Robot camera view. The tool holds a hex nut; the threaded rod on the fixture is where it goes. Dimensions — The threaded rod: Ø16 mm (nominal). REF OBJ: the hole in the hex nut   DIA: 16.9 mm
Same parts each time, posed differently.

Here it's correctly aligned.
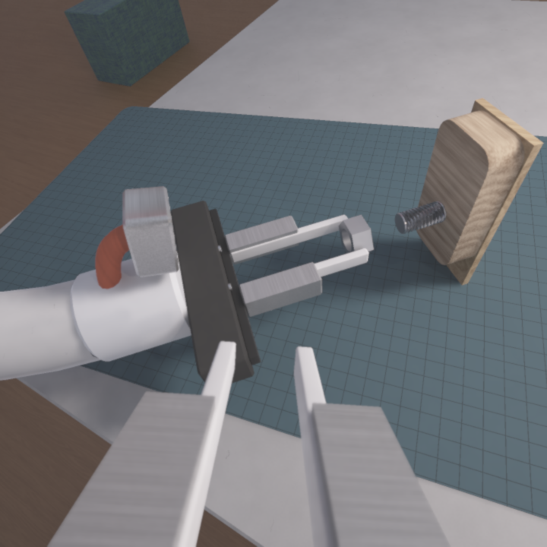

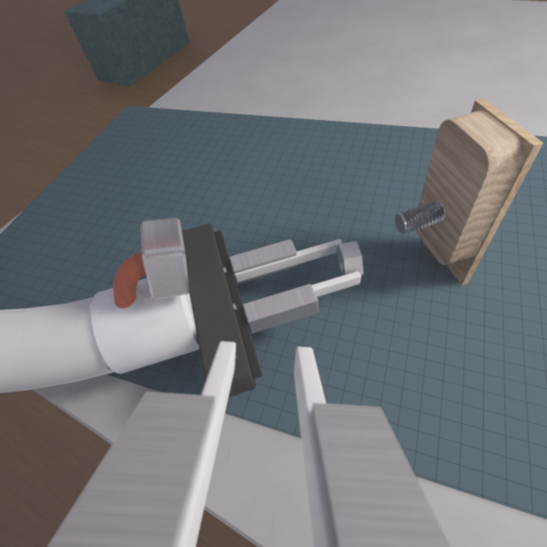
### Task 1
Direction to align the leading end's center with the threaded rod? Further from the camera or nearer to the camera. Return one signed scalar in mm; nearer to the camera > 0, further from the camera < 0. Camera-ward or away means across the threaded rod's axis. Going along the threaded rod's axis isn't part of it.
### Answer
+23.2

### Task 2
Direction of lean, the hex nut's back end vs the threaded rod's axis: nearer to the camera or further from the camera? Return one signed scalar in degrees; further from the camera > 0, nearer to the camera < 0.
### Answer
+5.1
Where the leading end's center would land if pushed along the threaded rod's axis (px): (393, 248)
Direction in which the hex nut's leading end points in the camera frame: [0.98, -0.18, -0.01]

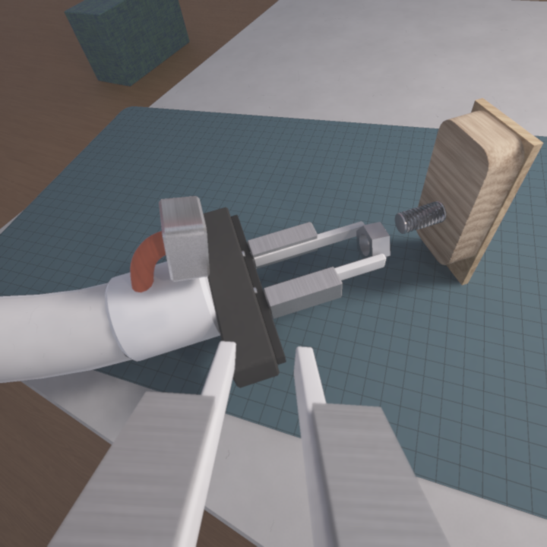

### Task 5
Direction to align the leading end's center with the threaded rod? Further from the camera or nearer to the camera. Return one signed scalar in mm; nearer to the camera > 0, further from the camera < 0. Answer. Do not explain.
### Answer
+11.7

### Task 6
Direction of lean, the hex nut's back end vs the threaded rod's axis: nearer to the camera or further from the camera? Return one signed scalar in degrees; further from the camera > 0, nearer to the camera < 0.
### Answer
-4.7
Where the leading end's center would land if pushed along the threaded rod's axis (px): (396, 236)
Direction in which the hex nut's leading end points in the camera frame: [0.96, -0.22, 0.16]

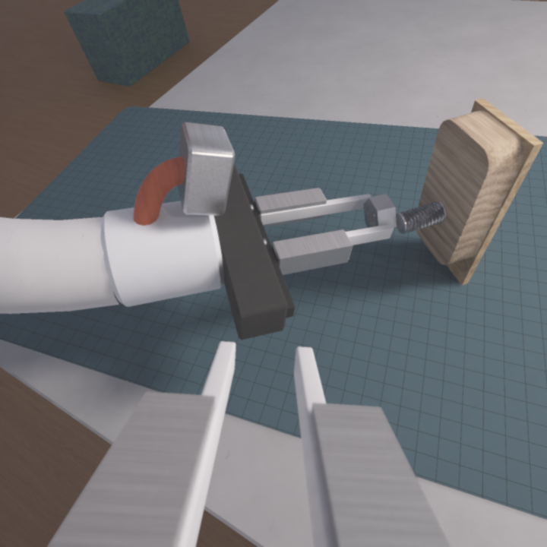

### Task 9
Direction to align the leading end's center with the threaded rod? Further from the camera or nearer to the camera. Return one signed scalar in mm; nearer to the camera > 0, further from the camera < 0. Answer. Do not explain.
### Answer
+11.6

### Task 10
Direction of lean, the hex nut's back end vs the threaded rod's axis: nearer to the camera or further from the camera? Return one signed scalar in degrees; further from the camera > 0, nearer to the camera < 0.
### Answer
+0.3
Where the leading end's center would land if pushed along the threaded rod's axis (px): (389, 212)
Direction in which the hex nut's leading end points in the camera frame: [0.97, -0.24, 0.07]

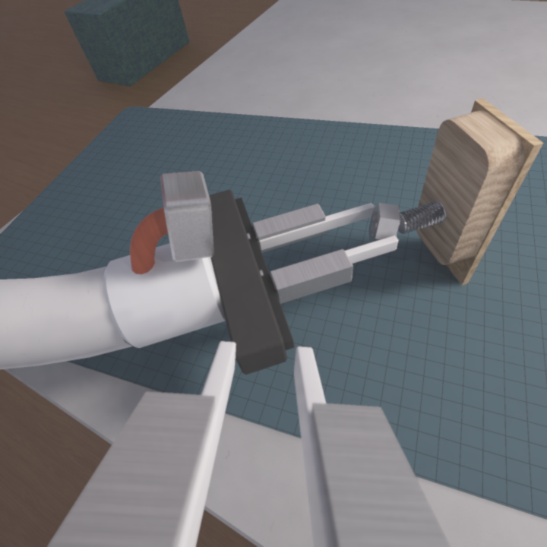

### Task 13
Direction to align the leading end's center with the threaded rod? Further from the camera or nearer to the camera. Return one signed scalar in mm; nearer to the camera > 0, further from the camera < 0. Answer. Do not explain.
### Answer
-1.6

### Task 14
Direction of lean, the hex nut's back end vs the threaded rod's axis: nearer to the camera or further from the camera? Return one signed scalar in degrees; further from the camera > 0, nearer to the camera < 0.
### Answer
+6.1
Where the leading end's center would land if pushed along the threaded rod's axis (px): (400, 223)
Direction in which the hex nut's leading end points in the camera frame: [0.99, 0.14, -0.02]

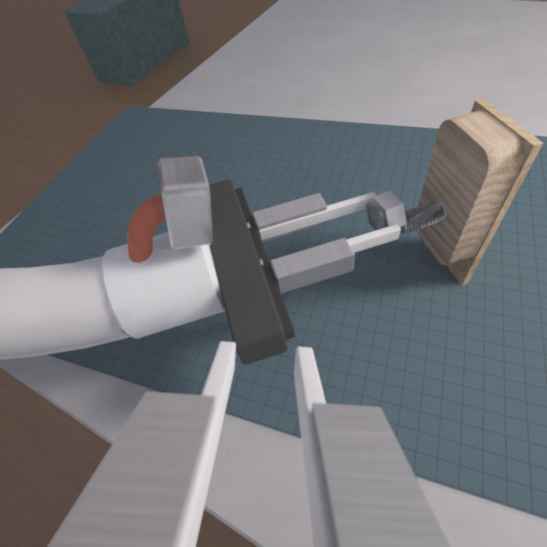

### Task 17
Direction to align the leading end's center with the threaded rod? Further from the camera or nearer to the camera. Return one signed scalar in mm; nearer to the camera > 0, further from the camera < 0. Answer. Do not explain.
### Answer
-4.3

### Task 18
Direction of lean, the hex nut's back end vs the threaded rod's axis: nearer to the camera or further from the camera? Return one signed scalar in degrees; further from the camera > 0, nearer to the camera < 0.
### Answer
-5.2
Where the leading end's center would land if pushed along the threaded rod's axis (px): (398, 209)
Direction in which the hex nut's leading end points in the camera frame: [0.91, -0.38, 0.16]

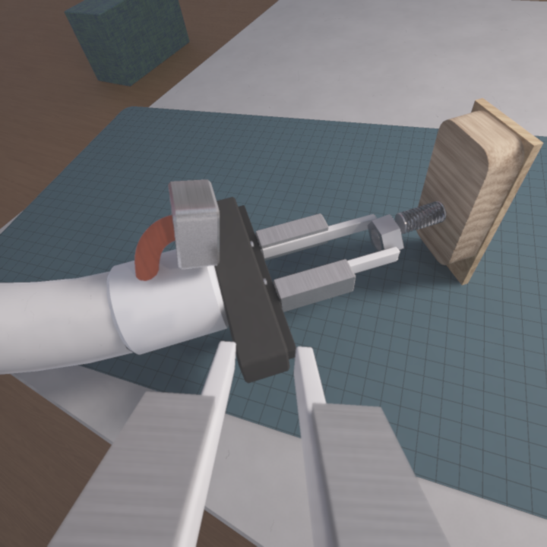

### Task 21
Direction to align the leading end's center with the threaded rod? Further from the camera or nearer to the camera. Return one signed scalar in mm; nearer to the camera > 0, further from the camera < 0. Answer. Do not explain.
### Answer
+2.3

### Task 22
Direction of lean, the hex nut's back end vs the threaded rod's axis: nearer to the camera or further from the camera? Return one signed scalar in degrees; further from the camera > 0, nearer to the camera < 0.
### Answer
+3.7
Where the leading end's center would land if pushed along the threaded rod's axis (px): (400, 231)
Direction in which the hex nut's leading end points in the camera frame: [0.94, -0.34, 0.01]

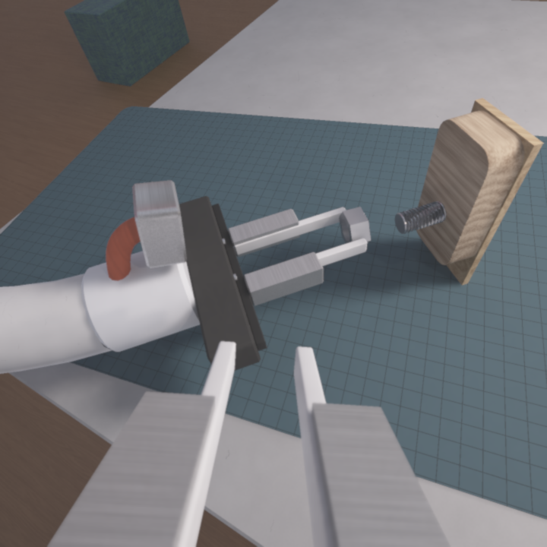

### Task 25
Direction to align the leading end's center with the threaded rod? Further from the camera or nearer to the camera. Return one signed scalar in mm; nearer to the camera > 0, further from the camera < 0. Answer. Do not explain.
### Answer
+9.9

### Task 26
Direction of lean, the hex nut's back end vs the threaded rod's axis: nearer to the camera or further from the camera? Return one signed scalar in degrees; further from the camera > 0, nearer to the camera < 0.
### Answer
+1.8
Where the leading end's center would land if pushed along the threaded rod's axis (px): (391, 217)
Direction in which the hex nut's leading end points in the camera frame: [0.97, -0.26, 0.05]
